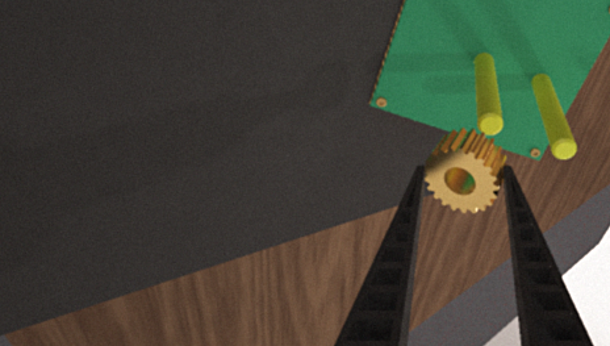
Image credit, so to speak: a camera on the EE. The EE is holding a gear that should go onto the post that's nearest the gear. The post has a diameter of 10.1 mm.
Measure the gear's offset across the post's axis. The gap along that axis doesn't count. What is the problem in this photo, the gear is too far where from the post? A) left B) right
A

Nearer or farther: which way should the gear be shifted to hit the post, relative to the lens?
Nearer

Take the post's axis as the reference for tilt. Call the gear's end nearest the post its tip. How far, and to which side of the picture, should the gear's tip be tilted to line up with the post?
19° to the left

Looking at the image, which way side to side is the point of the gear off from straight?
Right

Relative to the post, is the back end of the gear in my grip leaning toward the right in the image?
No
